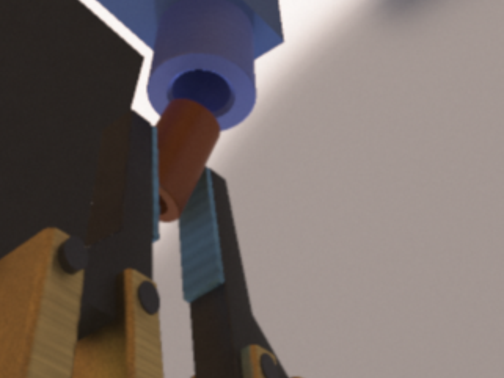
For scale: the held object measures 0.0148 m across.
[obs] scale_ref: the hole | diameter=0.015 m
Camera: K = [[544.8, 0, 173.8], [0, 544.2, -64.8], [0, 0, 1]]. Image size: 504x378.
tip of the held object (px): (192, 121)
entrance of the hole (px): (200, 95)
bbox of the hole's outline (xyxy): [171, 72, 230, 116]
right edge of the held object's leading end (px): (220, 133)
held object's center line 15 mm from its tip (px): (164, 171)
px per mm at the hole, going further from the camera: 2.9
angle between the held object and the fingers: 30°
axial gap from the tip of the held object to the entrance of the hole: 6.2 mm
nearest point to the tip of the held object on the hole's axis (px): (199, 113)
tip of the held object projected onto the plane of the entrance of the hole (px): (194, 102)

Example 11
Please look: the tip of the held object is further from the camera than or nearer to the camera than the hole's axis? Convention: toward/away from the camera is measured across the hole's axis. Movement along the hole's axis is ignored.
further

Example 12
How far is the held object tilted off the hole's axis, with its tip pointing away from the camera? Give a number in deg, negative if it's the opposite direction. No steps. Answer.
-5

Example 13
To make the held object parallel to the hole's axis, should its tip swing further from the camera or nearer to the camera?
further

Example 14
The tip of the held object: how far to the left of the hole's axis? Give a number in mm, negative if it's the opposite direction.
1.5
